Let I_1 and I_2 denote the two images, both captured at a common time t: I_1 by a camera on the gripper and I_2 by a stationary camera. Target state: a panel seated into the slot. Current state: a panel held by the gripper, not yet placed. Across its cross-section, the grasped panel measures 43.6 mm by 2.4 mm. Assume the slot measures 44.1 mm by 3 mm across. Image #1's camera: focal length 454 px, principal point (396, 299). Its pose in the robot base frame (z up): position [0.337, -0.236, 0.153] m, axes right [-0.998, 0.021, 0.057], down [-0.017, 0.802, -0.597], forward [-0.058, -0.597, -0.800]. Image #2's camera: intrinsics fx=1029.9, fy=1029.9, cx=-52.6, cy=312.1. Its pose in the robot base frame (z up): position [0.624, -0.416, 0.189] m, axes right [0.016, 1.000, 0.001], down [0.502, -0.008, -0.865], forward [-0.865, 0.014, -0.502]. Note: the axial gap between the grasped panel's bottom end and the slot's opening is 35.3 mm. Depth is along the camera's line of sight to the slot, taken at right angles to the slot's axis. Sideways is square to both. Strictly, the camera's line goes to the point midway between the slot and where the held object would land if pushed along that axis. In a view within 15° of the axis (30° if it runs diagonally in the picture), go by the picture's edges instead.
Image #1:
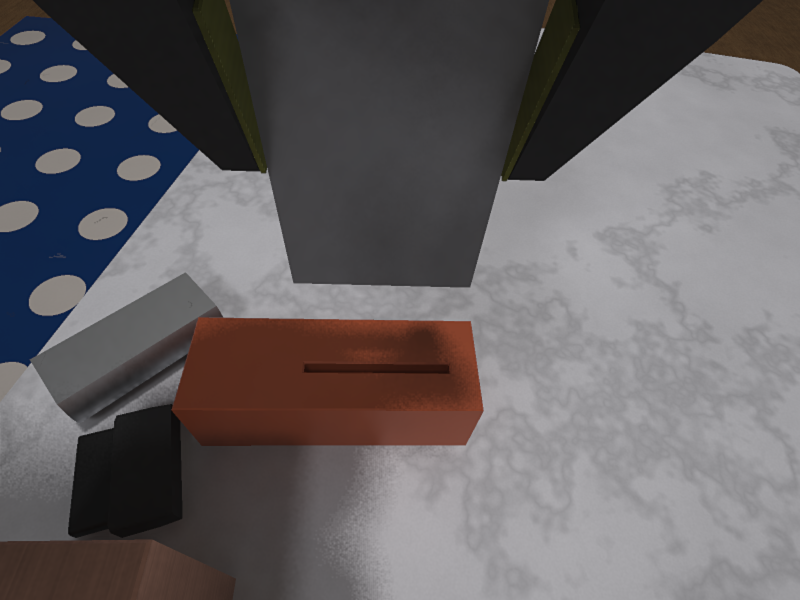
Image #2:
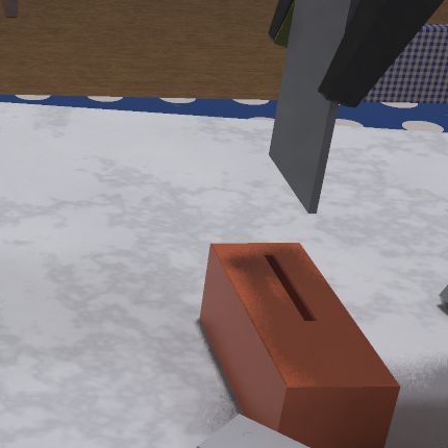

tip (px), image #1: (382, 282)
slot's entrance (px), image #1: (377, 367)
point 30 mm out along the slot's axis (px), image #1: (380, 310)
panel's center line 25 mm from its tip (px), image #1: (384, 205)
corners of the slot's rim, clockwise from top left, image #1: (304, 362), (448, 363), (449, 372), (303, 371)
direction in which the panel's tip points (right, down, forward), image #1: [-0.04, 0.60, 0.80]
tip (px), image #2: (291, 183)
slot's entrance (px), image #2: (288, 285)
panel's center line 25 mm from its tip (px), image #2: (305, 104)
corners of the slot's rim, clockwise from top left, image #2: (264, 254), (273, 253), (314, 319), (305, 319)
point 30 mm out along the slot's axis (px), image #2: (304, 199)
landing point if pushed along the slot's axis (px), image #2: (272, 284)
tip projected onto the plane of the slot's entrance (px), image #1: (378, 353)
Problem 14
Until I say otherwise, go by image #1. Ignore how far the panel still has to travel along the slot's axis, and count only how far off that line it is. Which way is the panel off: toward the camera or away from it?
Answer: Away from the camera, 4.9 mm.
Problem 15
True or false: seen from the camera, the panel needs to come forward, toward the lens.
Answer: True
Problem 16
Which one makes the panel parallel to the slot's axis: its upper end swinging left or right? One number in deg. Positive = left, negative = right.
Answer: -1.0
